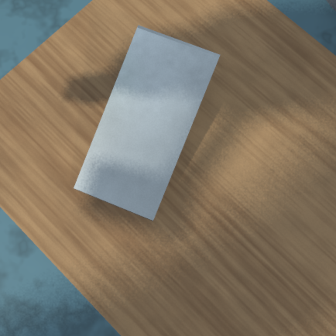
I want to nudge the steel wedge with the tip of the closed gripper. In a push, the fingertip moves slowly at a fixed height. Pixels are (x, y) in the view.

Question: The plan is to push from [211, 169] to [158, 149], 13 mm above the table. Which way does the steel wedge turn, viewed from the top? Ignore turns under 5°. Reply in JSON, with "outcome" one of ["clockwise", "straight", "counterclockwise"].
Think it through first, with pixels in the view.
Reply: In the view, it goes mostly left.
The center of mass is at [153, 106].
The push's line passes below the center of mass.
Pushing left, below the center of mass, turns it clockwise.
Answer: {"outcome": "clockwise"}
